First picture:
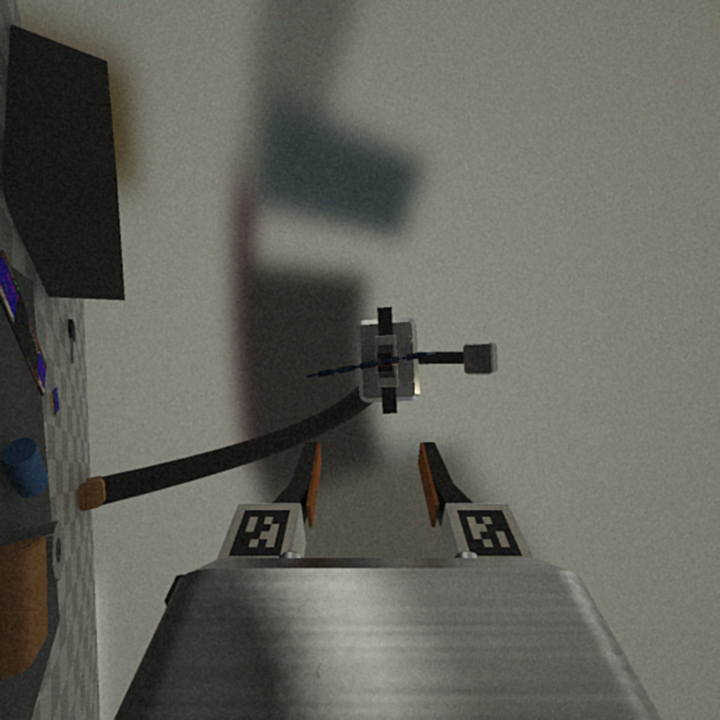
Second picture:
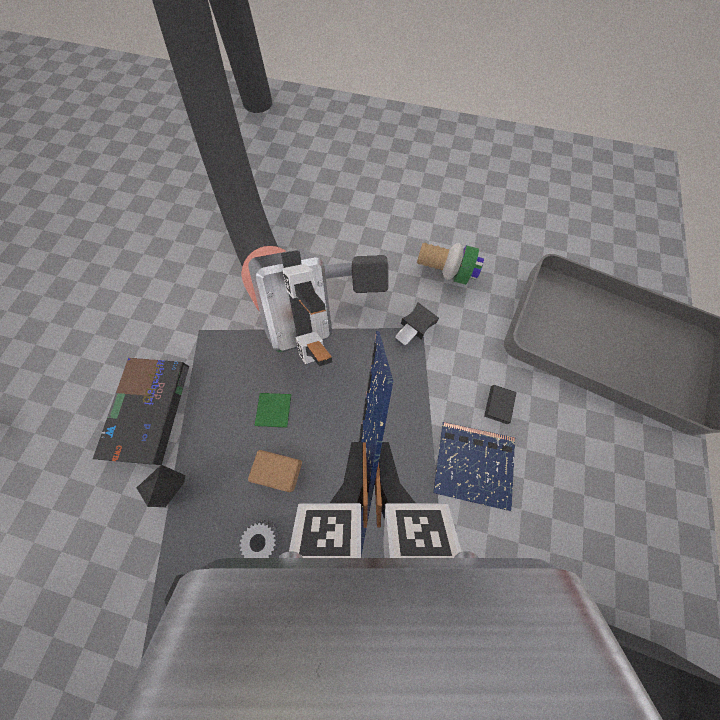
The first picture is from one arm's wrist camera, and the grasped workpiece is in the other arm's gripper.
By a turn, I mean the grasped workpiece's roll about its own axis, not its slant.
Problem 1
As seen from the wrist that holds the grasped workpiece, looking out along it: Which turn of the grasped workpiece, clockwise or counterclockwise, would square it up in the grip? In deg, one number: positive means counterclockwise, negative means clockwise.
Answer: +8

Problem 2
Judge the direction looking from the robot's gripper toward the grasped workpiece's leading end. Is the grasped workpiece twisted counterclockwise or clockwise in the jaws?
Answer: Clockwise

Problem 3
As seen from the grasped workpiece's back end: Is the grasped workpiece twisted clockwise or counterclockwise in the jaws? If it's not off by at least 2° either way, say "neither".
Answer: Clockwise

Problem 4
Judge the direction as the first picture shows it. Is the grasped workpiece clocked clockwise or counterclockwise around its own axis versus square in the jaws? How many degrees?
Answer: Counterclockwise, 8°
